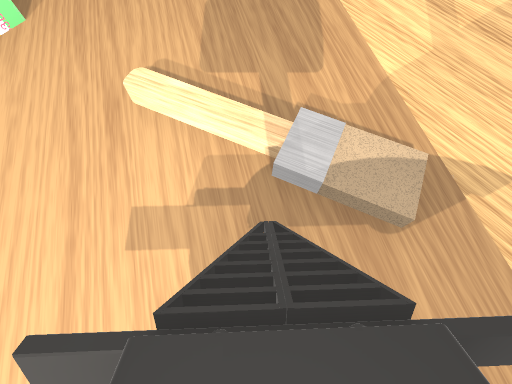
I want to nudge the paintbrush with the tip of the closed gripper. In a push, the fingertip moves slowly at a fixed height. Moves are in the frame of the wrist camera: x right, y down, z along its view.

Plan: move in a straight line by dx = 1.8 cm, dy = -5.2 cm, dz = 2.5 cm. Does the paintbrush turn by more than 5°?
Yes.
